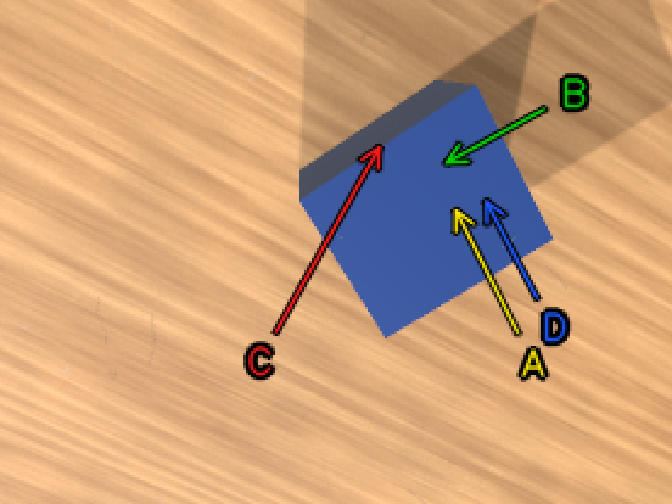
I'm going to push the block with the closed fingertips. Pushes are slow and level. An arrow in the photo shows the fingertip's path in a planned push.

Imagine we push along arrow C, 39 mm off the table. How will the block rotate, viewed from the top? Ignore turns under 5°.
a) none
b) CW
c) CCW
b
